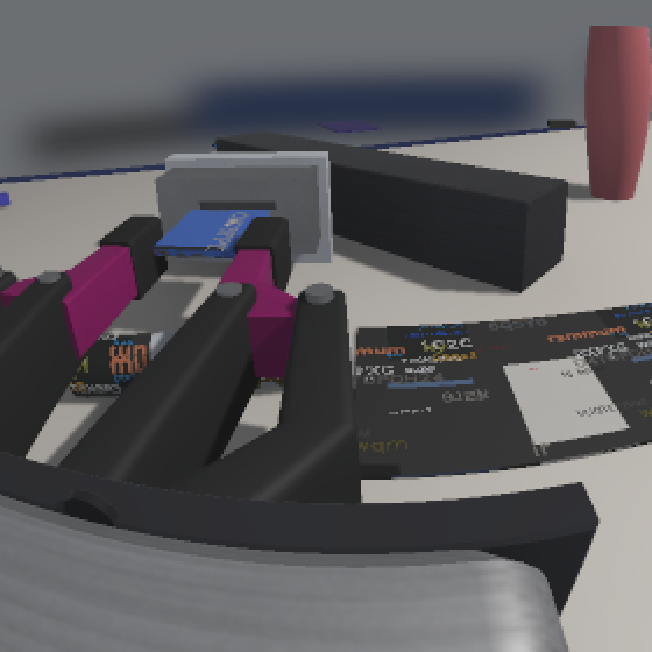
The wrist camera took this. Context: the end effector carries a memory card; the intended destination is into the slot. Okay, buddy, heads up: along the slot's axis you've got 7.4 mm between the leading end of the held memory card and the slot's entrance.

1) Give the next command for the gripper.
It's lined up and straight, so push it straight in.
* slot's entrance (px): (237, 205)
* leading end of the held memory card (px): (231, 212)
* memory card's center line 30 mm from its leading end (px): (200, 250)
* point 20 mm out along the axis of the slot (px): (219, 227)
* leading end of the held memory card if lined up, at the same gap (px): (231, 213)
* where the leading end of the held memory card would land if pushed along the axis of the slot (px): (237, 205)
